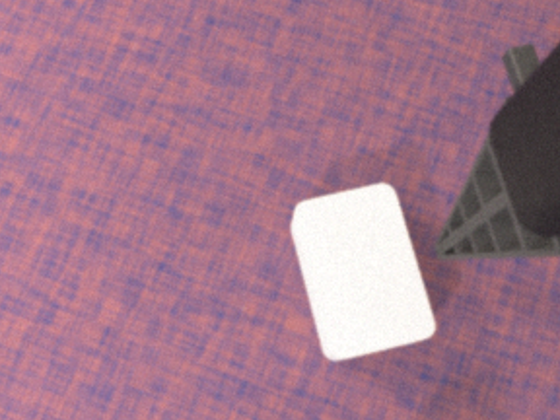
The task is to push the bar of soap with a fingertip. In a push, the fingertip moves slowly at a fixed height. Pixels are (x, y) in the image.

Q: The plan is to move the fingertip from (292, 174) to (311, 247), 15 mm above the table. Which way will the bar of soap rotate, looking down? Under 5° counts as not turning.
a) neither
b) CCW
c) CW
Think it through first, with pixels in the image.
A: In the image, it goes mostly down.
The center of mass is at (358, 273).
The push's line passes left of the center of mass.
Pushing down, left of the center of mass, turns it counterclockwise.
Answer: b
